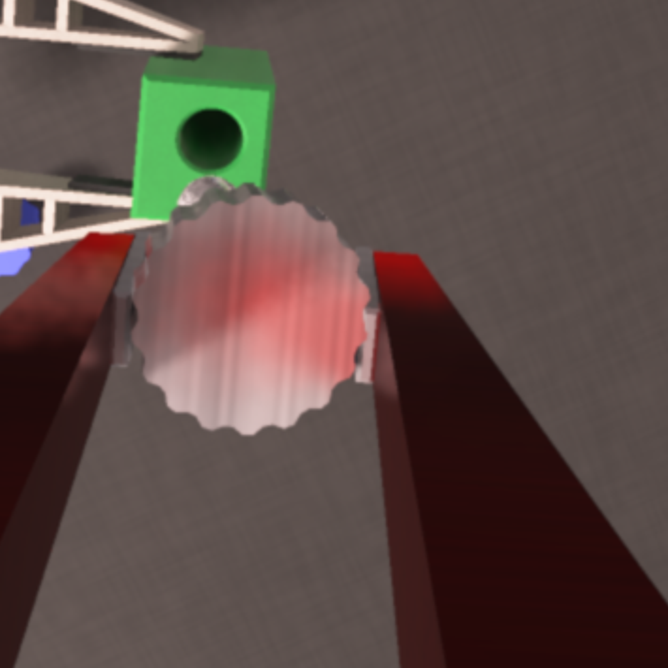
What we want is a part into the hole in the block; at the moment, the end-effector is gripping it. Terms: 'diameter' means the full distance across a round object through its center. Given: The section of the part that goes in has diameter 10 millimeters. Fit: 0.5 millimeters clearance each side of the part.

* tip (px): (209, 207)
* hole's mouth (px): (211, 140)
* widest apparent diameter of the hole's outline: 64 px
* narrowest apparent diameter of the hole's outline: 62 px
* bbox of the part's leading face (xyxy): [177, 175, 241, 238]
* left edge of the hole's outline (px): (179, 140)
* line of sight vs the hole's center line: 13°
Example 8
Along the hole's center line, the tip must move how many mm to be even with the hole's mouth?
Hard to tell when looking along the axis: roughly 19 to 40 mm. A side view would settle it.
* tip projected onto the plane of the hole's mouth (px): (211, 165)
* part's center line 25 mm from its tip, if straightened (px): (206, 260)
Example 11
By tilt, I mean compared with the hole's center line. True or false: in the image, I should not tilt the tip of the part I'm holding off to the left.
True
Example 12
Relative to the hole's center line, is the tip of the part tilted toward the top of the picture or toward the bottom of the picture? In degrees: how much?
5° down
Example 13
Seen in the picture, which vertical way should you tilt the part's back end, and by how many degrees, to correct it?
Down, 5°
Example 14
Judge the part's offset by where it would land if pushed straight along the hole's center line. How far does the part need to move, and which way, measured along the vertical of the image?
5 mm toward the top
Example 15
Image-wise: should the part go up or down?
Up
